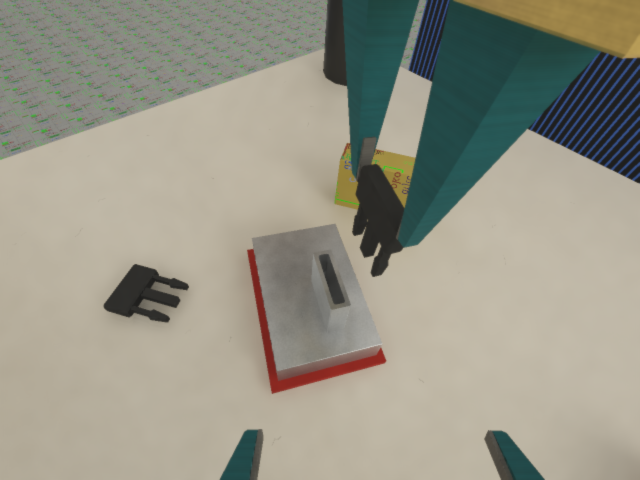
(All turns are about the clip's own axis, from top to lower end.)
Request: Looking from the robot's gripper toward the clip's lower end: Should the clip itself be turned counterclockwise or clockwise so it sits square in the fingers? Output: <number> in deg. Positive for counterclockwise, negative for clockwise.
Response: 0
